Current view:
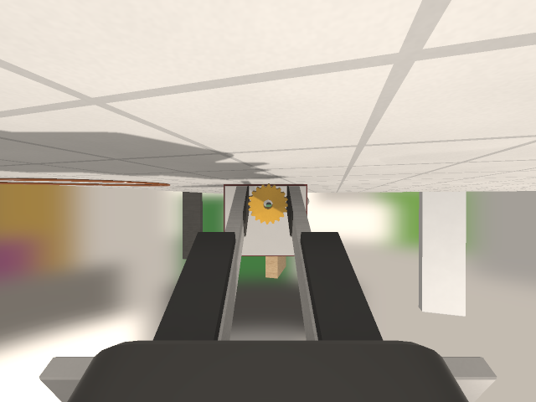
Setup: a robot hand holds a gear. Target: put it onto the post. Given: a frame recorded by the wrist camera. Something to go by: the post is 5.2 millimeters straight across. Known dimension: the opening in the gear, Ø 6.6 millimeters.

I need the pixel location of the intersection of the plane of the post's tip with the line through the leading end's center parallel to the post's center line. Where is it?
[268, 202]
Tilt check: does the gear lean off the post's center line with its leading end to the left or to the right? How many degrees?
0 degrees
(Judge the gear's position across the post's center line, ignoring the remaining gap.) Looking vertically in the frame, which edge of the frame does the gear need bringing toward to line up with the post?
The bottom edge
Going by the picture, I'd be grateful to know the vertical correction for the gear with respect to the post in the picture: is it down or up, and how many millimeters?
Down, 3.0 mm
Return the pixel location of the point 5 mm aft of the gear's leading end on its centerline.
[268, 203]
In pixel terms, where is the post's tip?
[268, 206]
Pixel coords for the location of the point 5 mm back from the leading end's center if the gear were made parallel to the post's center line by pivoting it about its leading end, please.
[268, 202]
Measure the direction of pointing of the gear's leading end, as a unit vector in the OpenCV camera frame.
[0.00, -0.14, 0.99]
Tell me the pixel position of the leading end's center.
[268, 202]
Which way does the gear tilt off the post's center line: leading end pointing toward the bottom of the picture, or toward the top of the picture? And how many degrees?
8 degrees up
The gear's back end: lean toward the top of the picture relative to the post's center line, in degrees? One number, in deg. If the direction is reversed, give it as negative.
-8
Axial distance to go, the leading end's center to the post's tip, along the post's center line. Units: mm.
Hard to tell when looking along the axis: roughly 16 to 36 mm. A side view would help.
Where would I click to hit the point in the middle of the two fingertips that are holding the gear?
[268, 195]
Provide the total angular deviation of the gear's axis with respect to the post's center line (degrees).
8
